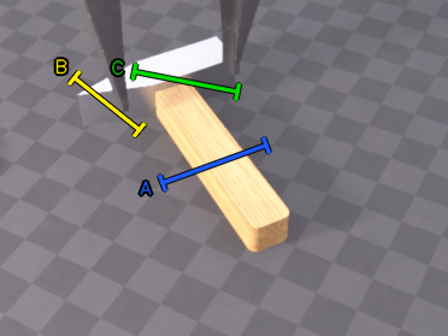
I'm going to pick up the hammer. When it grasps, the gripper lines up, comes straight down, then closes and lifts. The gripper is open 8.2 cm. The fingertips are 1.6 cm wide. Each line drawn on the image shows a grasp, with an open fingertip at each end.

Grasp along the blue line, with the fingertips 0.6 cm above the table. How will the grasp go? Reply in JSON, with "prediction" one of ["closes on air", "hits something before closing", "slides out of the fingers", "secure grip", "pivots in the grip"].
{"prediction": "pivots in the grip"}
